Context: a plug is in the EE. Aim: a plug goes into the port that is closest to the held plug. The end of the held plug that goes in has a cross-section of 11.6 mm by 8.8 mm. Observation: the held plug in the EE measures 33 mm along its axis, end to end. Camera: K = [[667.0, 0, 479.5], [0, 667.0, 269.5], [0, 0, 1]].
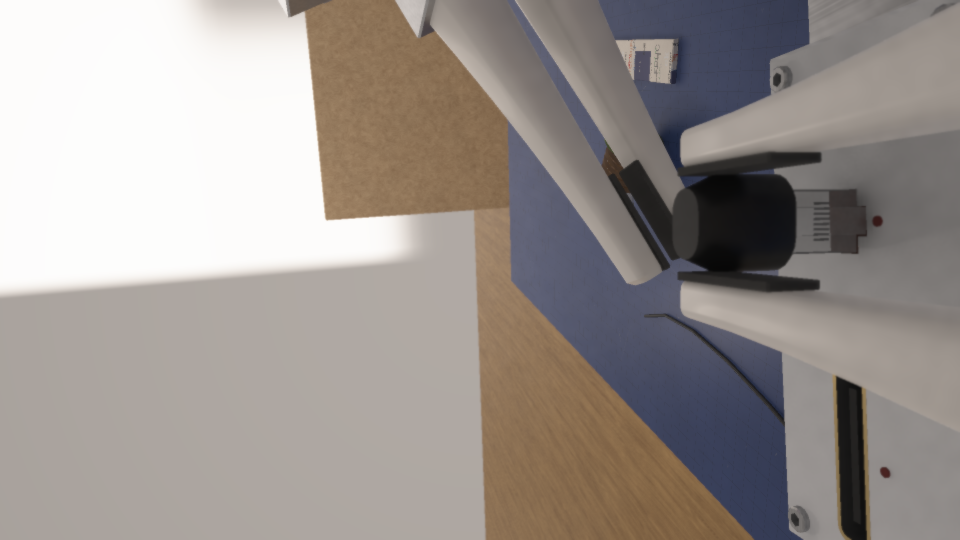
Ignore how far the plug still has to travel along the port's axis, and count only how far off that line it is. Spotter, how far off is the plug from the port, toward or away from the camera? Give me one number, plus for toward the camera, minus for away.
+2 mm
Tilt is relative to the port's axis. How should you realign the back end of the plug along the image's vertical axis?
Tilt it down
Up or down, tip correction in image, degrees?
Up 3.2°
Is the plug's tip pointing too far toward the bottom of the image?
Yes
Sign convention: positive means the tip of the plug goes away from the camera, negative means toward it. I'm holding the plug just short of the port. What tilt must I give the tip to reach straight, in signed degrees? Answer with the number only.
-1.6
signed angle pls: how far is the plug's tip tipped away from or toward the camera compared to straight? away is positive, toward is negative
+1.6°
